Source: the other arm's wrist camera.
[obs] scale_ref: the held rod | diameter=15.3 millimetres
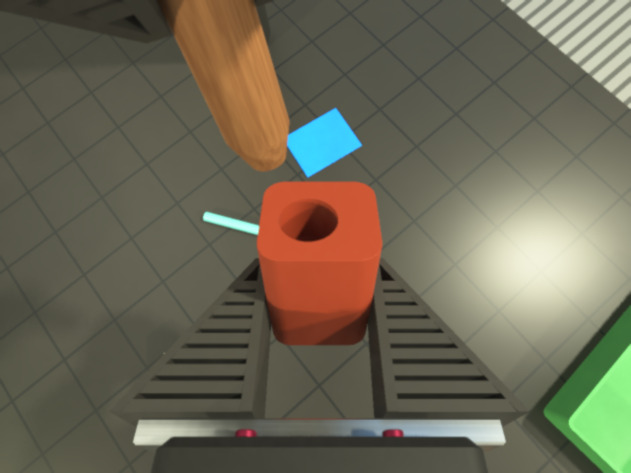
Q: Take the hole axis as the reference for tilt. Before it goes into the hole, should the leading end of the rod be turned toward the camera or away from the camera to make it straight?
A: toward
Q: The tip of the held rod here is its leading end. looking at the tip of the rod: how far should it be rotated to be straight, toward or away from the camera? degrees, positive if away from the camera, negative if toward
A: -5°
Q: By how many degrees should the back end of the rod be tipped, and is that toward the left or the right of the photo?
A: 11°, toward the right.
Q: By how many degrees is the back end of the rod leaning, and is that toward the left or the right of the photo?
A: 11°, toward the left.
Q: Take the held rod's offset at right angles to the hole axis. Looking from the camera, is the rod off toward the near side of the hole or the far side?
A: Far side
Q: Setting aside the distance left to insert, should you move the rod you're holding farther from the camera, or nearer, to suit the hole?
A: Nearer
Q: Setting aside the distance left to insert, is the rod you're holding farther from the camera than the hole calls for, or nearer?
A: Farther
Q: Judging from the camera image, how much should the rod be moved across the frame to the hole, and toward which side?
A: 9.3 mm toward the right
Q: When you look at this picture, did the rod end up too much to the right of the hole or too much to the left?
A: left
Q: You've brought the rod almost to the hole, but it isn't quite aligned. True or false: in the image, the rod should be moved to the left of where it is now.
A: False
